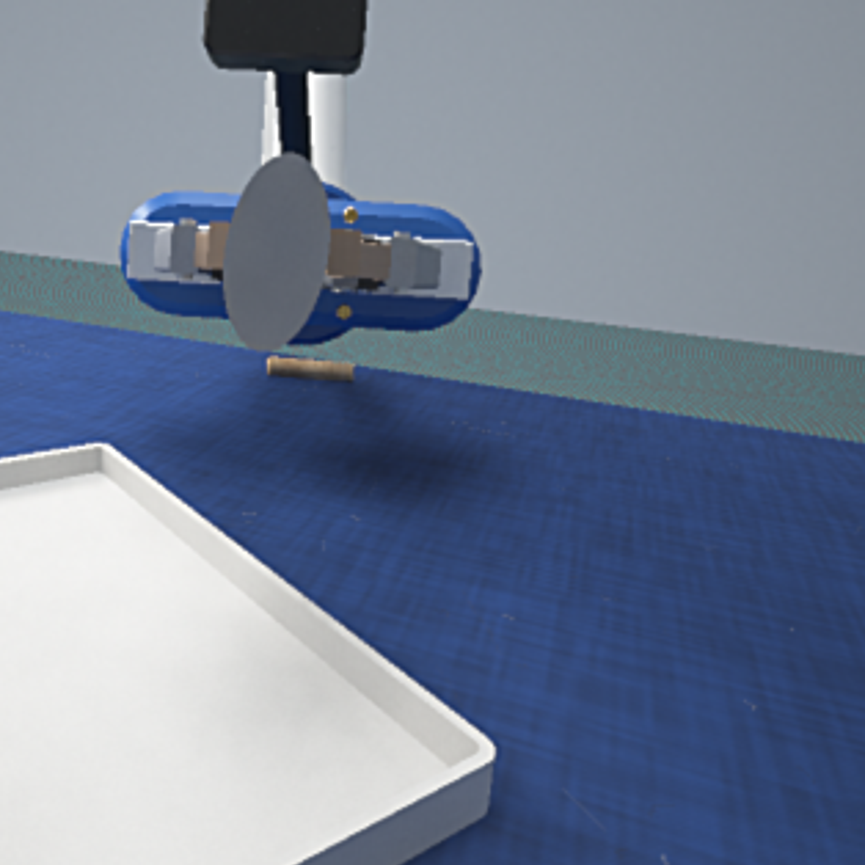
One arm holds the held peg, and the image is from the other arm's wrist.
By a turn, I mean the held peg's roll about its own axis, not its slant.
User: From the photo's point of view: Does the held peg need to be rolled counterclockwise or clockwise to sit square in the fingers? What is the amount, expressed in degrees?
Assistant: counterclockwise, 6 degrees

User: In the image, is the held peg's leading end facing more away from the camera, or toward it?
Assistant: toward
